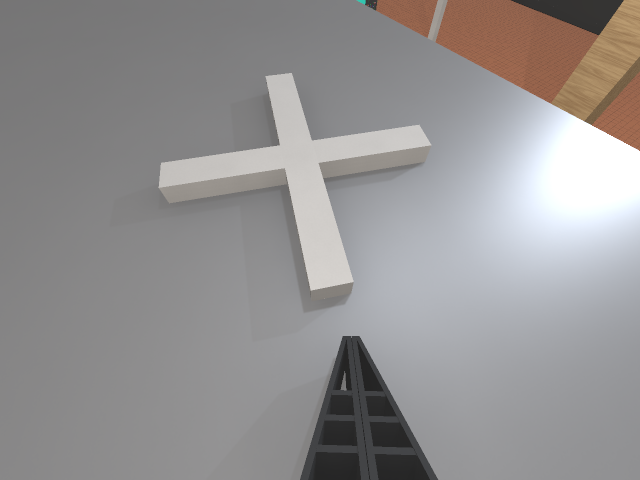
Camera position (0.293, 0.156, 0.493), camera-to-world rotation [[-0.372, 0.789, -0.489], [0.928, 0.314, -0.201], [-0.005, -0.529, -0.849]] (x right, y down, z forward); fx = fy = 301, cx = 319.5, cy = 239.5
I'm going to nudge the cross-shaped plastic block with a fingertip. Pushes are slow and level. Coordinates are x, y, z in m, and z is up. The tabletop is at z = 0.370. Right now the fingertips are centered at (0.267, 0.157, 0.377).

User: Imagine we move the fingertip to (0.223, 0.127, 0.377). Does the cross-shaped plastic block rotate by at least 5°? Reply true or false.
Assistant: false

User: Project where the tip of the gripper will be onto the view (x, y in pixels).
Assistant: (319, 234)

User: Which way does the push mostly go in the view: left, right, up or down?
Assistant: up

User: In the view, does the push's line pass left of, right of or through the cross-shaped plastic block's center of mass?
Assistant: Through it
